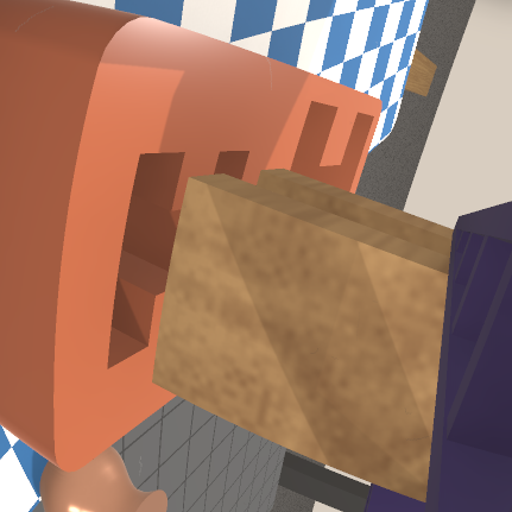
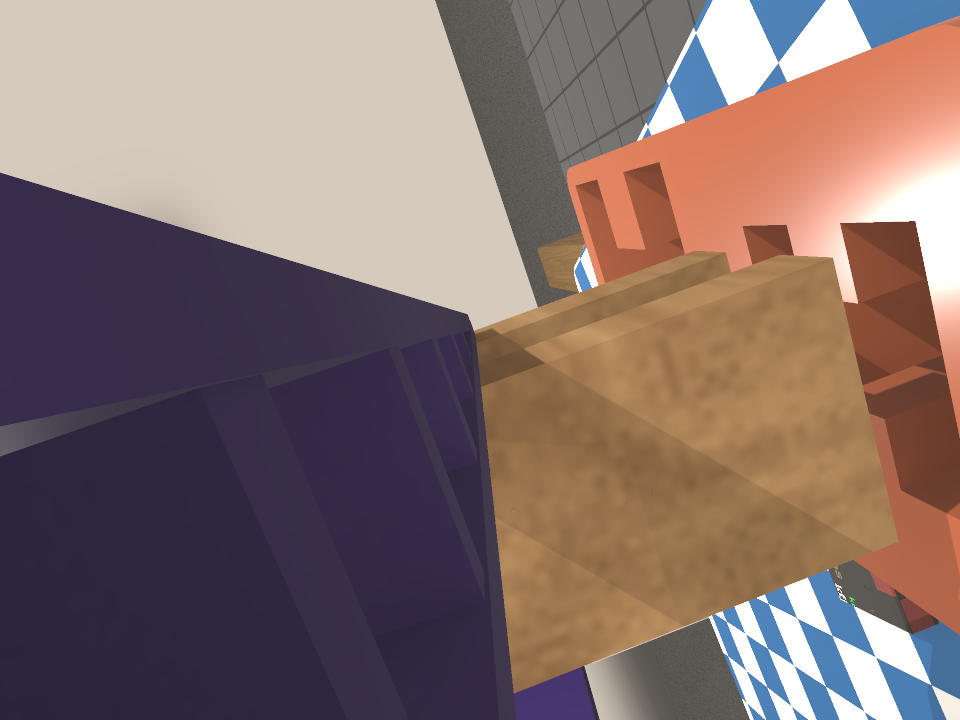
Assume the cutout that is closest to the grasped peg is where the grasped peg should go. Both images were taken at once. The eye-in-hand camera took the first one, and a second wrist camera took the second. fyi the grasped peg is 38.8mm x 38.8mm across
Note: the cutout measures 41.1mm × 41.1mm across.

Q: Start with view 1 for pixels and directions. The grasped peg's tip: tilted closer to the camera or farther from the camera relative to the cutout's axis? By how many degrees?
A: 0°

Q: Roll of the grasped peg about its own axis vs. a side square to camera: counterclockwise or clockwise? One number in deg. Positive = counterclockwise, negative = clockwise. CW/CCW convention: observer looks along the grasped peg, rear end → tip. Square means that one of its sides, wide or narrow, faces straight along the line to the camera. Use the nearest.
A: 22

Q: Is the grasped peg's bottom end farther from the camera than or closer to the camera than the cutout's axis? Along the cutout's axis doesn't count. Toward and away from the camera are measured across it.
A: Farther

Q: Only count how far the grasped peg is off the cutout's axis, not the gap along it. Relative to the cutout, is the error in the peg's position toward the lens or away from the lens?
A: Away from the lens
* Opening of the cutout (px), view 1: [180, 248]
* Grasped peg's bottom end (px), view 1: [220, 264]
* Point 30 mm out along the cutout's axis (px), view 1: [308, 302]
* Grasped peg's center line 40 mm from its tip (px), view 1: [404, 338]
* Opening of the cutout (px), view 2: [842, 354]
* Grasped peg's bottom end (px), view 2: [781, 375]
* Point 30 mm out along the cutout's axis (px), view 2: [659, 423]
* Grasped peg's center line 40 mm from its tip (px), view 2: [535, 468]
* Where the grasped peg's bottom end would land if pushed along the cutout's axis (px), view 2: [839, 353]
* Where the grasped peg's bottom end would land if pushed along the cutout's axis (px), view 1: [182, 248]
